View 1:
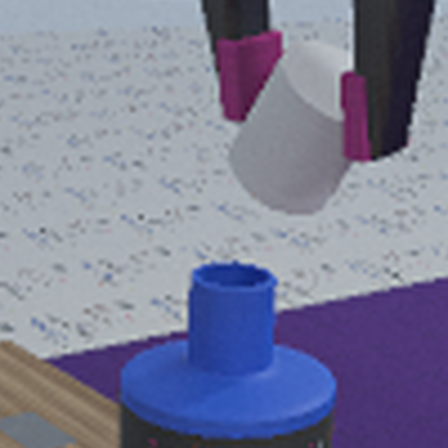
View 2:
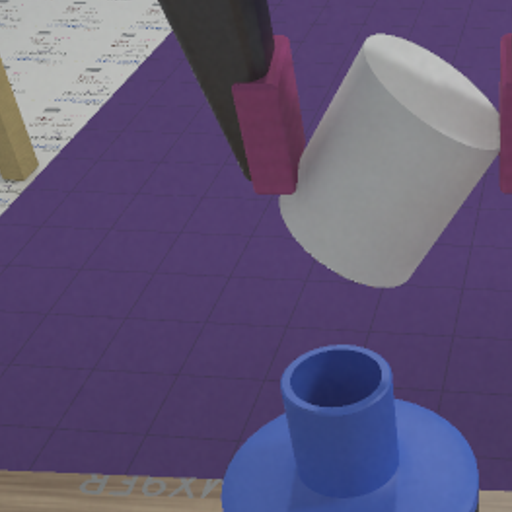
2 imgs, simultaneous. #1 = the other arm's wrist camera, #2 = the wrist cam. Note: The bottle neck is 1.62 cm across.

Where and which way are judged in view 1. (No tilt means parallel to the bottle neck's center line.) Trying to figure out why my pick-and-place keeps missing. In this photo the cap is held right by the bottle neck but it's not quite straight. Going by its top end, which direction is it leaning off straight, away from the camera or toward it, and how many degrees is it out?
Toward the camera, 26°
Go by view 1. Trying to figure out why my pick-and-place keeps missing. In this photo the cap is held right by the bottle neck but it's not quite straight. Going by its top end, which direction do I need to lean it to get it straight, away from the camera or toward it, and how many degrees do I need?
Away from the camera, 26°
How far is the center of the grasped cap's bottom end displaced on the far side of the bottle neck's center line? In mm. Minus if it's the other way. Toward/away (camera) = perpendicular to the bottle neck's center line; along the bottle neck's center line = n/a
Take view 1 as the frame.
3.1
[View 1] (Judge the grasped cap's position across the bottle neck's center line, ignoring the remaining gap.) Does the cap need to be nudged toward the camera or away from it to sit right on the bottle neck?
Toward it
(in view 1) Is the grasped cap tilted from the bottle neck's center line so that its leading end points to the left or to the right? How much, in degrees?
left, 22°
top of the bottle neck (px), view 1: (233,275)
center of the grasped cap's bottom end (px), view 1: (278,174)
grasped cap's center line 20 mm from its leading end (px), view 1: (327,96)
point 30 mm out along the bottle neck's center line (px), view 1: (240,115)
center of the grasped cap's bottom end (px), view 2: (347,234)
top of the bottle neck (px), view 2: (336,377)
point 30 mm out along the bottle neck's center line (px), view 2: (308,185)
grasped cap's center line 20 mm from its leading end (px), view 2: (423,114)
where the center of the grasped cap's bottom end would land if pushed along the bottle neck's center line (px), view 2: (360,345)
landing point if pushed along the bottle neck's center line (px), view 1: (273,272)
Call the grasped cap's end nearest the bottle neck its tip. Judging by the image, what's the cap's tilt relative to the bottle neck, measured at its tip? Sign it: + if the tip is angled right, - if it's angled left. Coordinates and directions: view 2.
-33°
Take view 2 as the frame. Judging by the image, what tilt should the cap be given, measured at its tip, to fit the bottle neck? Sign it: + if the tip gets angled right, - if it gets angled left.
33°
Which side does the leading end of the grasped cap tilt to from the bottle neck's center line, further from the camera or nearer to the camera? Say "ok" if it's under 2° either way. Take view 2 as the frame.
further
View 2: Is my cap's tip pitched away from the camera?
Yes.
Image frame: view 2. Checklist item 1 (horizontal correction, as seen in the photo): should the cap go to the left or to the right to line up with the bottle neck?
Left
